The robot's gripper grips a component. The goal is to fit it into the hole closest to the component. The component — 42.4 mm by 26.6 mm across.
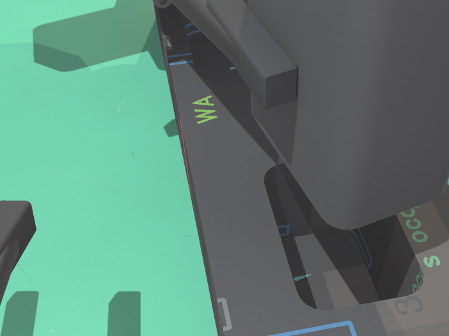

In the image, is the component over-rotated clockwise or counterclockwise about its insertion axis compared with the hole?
counterclockwise

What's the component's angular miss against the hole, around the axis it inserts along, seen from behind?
12 degrees counterclockwise

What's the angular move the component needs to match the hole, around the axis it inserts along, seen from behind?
12 degrees clockwise

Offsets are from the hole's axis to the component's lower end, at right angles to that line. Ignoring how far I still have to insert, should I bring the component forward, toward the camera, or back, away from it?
I should bring it forward.

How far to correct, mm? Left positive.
-2 mm

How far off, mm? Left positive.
2 mm
